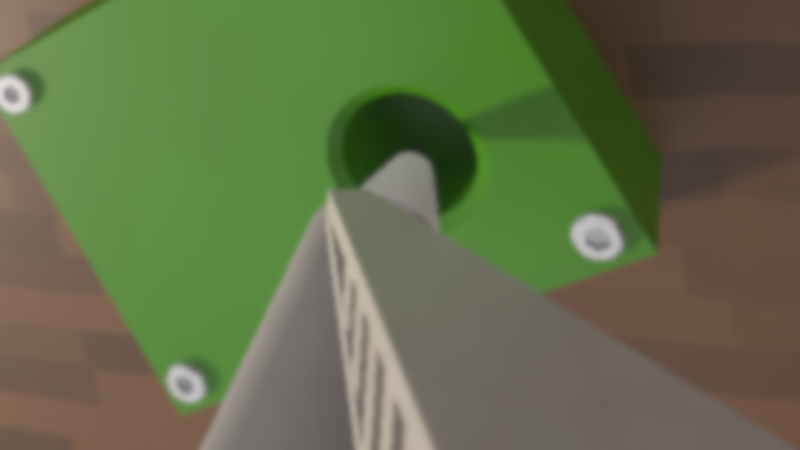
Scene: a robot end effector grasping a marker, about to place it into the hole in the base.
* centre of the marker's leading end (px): [422, 144]
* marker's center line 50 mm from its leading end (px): [330, 381]
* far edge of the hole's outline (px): [379, 214]
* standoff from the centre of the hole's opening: 2.0 mm
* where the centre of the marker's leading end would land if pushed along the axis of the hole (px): [425, 139]
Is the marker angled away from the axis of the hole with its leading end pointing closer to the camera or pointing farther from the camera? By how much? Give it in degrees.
closer, 7°
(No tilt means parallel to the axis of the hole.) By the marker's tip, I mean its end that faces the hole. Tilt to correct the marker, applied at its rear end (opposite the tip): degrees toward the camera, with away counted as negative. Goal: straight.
7°
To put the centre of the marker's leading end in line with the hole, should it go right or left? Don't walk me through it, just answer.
left
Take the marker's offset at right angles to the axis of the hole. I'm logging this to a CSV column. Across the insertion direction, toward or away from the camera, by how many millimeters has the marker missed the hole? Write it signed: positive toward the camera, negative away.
4.7
